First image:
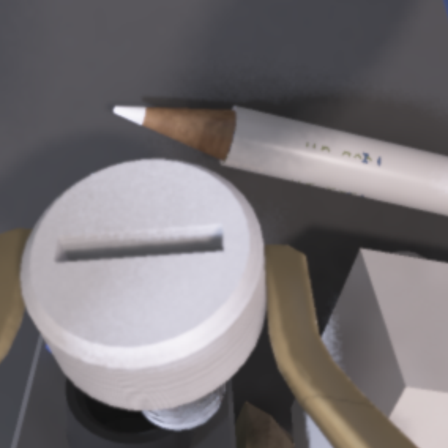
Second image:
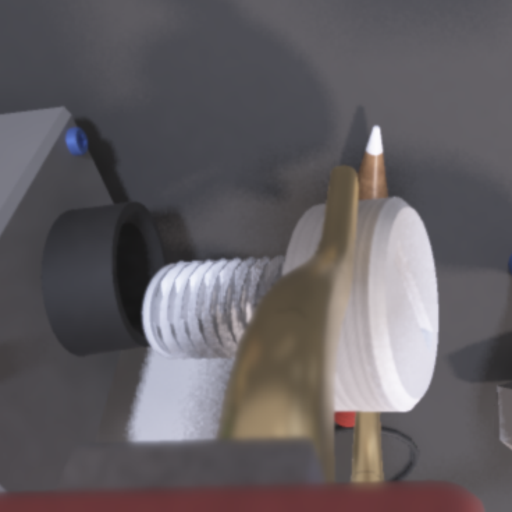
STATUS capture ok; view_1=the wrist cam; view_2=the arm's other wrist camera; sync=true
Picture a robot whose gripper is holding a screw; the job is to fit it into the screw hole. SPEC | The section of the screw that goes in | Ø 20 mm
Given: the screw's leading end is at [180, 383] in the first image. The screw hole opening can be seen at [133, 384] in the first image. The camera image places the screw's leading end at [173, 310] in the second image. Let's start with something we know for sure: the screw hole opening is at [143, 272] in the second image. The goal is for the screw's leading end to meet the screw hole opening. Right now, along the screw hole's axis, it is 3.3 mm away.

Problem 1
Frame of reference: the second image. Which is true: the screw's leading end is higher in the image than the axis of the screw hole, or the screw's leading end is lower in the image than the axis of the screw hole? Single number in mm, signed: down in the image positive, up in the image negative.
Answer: 8.4
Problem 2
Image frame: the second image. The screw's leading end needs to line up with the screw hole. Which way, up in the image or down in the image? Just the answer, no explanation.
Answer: Up
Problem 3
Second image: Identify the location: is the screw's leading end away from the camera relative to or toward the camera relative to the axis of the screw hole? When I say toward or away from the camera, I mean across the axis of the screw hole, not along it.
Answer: Away
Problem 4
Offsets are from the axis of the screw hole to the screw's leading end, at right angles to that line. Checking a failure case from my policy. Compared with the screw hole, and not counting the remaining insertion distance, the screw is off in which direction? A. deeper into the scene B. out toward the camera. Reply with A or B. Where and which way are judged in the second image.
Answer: A
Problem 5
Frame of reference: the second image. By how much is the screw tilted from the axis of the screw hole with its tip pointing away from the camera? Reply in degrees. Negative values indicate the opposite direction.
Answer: 20
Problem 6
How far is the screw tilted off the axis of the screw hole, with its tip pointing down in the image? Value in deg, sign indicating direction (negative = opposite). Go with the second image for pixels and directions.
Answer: -4
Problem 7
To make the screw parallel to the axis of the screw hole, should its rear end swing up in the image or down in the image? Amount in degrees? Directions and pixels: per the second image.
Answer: 4 degrees up
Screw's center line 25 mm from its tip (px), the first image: [163, 328]
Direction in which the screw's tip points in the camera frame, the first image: [0.11, 0.67, 0.73]
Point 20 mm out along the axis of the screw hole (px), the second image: [243, 258]
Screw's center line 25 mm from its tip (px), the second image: [280, 305]
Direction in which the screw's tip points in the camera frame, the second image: [-0.95, 0.10, 0.30]
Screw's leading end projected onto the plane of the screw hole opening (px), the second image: [157, 312]
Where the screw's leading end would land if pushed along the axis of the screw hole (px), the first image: [179, 394]
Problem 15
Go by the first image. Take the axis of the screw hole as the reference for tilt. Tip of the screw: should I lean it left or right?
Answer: Left.
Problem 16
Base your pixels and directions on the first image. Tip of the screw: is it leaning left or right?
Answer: Right.
